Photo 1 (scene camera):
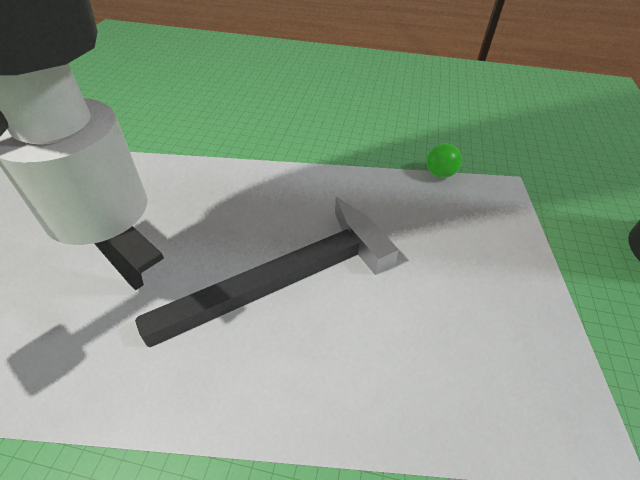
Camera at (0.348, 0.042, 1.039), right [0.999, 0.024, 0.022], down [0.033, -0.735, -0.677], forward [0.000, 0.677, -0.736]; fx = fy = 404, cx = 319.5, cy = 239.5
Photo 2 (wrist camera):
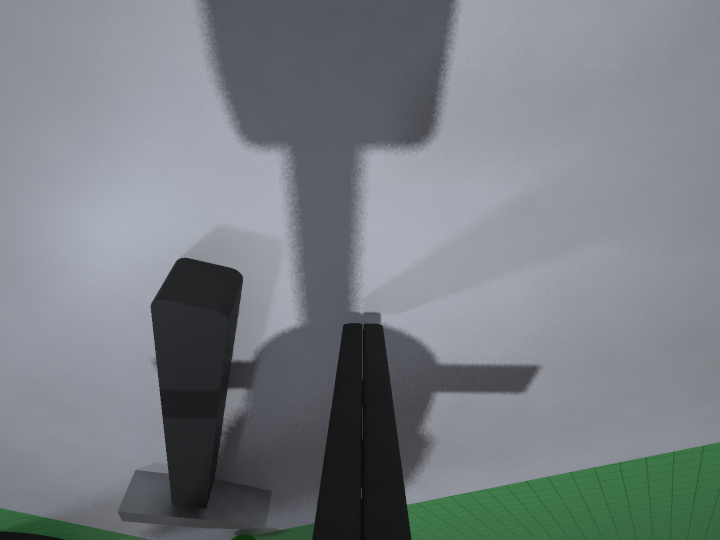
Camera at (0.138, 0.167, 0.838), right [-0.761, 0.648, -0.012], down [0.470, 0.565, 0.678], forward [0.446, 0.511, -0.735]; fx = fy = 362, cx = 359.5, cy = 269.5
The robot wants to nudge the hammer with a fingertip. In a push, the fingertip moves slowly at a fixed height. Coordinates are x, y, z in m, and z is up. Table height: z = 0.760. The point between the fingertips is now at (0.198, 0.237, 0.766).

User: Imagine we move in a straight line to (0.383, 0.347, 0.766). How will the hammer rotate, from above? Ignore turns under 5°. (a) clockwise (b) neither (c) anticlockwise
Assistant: a

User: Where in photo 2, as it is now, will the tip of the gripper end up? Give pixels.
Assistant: (262, 509)

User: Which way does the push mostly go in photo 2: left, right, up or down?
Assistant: down

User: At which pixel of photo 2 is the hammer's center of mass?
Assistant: (188, 494)

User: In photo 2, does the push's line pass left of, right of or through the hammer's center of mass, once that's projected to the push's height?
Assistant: Right of it

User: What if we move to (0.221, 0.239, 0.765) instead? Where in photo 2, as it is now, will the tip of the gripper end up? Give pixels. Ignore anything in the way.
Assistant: (314, 356)
